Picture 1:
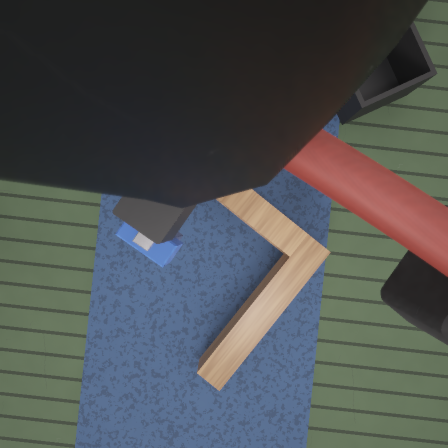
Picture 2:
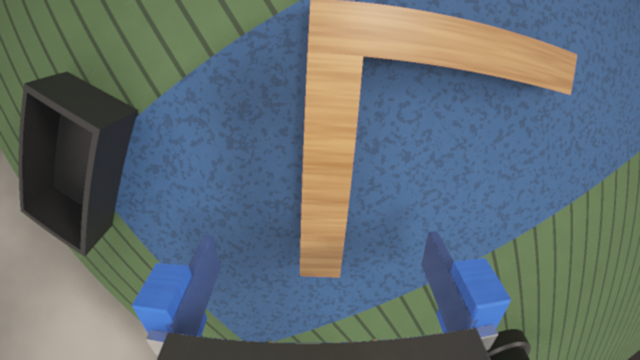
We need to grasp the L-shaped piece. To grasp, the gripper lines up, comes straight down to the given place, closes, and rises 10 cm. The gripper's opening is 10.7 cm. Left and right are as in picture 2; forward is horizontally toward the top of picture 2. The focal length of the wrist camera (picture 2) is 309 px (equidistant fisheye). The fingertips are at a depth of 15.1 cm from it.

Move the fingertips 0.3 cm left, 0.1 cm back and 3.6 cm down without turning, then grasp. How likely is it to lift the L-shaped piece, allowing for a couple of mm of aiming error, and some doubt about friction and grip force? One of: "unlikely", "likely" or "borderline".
likely

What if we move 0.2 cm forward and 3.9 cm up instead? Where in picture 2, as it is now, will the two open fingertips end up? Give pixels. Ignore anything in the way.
[194, 303] and [448, 299]

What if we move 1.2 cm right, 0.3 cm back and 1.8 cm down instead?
[246, 236] and [433, 232]

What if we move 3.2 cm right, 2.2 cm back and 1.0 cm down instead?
[282, 271] and [460, 263]

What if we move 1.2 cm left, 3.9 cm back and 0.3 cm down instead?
[213, 296] and [391, 296]

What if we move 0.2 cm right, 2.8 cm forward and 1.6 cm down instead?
[220, 189] and [427, 186]

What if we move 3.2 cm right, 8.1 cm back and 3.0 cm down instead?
[290, 311] and [431, 304]

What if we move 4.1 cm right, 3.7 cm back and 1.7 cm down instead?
[300, 281] and [464, 272]
